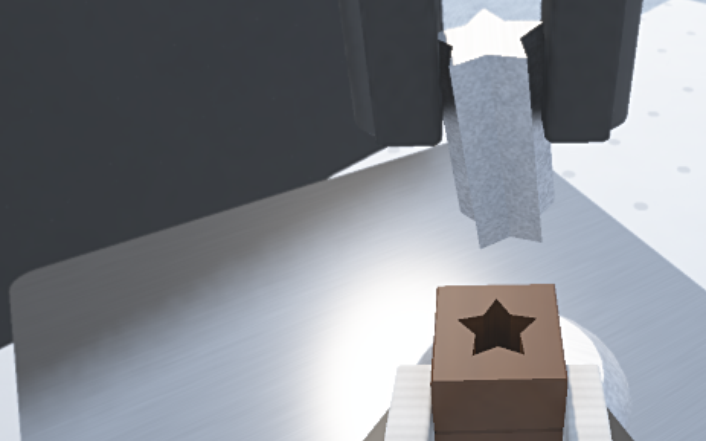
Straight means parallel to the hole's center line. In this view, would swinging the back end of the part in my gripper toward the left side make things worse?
Yes
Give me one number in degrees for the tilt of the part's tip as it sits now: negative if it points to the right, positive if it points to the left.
-6°
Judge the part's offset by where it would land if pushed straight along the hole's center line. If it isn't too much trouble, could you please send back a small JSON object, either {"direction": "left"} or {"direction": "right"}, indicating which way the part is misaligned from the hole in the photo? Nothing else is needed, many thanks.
{"direction": "right"}
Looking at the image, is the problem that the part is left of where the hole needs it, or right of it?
It's right of it.
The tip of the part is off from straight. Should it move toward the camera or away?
toward
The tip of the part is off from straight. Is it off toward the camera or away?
away
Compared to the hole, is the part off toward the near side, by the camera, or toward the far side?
Toward the near side, 6 mm.
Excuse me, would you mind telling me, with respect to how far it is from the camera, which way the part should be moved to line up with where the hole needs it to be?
Farther from the camera
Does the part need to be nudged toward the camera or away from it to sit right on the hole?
Away from it
